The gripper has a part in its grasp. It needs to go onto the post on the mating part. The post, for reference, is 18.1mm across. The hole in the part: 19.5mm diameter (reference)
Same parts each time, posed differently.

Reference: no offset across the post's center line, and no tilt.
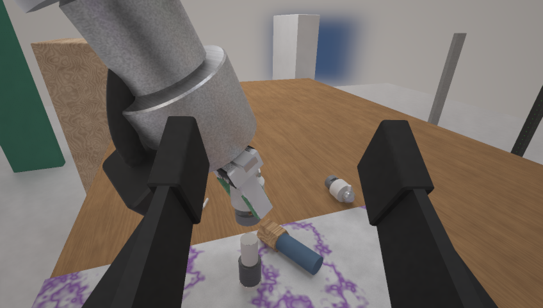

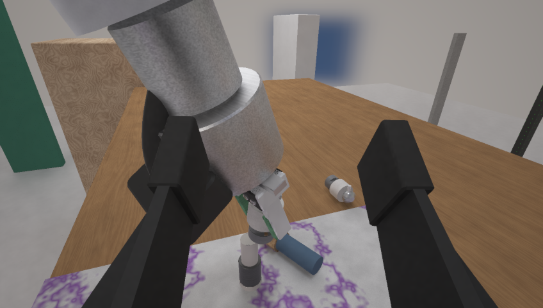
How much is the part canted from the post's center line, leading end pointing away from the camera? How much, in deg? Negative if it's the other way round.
5

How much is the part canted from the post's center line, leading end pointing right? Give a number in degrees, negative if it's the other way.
-7

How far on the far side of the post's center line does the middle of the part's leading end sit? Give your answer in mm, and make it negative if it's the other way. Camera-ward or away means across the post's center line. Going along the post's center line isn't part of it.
-8.1
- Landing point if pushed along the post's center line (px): (261, 244)
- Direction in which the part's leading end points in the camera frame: [-0.14, 0.84, 0.52]
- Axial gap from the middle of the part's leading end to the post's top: 13.6 mm

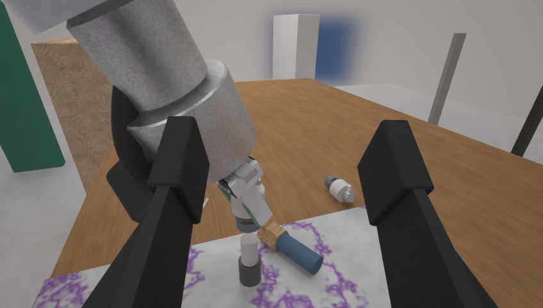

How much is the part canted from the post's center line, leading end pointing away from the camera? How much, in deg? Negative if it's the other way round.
0

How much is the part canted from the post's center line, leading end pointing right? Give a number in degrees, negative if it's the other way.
0

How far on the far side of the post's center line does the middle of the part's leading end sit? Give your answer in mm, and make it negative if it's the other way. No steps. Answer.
0.4
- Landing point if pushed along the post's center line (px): (249, 238)
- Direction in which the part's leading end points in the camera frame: [-0.02, 0.89, 0.45]
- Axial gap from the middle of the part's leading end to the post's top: 18.9 mm

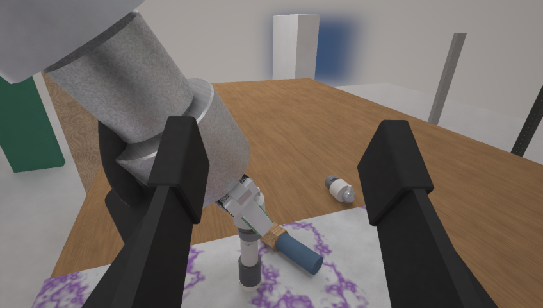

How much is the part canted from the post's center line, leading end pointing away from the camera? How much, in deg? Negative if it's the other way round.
3

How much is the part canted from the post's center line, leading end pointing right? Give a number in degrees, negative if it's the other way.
4

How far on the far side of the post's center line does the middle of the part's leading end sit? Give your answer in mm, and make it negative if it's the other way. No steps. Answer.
-2.0
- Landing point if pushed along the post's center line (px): (251, 240)
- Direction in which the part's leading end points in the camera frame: [0.04, 0.86, 0.51]
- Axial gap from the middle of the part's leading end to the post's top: 10.4 mm

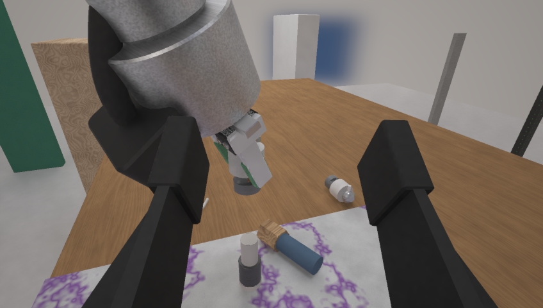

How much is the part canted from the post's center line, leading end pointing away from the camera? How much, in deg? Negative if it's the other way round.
0

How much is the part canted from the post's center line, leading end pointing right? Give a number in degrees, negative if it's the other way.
0

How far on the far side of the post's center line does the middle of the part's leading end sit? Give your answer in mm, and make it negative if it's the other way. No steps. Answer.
3.1
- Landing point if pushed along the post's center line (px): (249, 236)
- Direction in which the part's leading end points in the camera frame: [-0.02, 0.89, 0.45]
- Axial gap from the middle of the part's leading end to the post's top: 60.0 mm
